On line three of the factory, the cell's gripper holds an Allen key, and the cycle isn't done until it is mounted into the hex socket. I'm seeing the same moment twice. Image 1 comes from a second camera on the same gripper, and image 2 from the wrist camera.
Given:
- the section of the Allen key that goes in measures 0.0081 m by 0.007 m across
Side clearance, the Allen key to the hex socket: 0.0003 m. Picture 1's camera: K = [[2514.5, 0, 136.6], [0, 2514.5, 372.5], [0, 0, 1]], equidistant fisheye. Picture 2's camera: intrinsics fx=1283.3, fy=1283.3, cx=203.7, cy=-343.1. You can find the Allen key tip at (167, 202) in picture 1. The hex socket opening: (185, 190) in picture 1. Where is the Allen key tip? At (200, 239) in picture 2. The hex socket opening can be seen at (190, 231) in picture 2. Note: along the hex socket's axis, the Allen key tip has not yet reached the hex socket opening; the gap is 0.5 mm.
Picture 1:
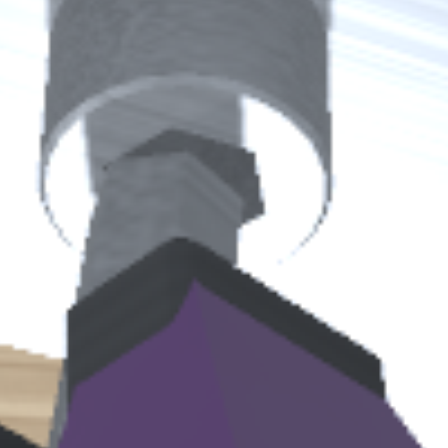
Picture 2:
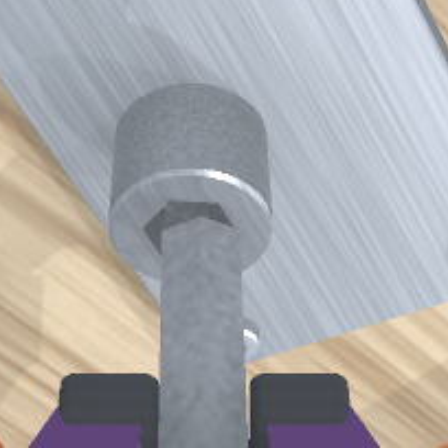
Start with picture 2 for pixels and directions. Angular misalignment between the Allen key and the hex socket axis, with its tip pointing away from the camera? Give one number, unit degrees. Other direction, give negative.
-6
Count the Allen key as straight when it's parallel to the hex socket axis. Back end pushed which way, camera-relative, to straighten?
Toward the camera.
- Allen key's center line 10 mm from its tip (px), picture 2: (202, 346)
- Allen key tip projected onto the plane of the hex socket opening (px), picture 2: (200, 234)
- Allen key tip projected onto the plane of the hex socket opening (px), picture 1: (167, 195)
